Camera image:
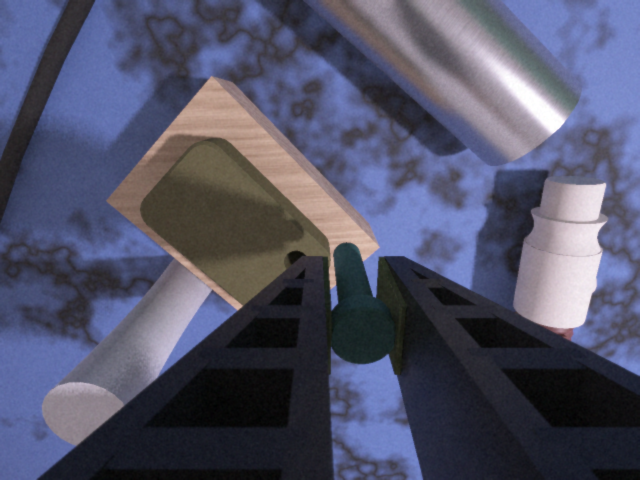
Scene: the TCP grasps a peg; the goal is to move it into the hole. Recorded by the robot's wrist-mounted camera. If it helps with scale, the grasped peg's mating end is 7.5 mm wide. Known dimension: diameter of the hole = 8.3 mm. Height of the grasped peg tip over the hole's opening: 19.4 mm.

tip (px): (346, 254)
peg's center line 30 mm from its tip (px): (358, 313)
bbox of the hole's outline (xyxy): [284, 250, 308, 273]
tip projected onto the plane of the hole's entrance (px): (342, 232)
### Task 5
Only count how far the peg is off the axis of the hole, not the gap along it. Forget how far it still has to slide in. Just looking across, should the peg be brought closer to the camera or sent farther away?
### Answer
farther away
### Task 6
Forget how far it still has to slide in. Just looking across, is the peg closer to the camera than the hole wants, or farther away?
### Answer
closer
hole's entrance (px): (296, 262)
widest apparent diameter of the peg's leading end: 27 px
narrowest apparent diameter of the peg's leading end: 25 px
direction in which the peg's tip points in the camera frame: [0.00, -0.34, 0.94]
